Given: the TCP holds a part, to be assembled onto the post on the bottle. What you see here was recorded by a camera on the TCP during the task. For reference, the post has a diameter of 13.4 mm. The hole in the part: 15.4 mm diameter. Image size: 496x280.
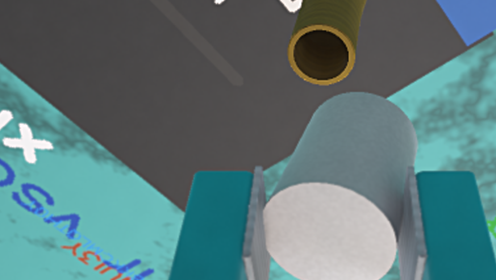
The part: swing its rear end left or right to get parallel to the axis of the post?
right
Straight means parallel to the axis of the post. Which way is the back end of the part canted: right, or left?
It's canted left.
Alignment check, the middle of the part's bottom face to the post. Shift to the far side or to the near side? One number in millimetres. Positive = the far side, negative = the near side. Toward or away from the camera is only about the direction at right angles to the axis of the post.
-3
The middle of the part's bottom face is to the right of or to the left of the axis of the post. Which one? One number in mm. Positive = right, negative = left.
+10
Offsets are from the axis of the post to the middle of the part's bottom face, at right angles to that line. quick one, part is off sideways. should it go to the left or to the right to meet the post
to the left
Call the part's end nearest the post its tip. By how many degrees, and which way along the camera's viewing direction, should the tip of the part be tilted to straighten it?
4° toward the camera
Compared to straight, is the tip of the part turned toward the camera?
No
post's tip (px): x=321, y=55
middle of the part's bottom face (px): x=362, y=141
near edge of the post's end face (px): x=324, y=24
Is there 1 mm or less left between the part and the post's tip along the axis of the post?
no
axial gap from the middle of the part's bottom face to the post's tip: 21 mm
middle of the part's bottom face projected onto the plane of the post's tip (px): x=368, y=79
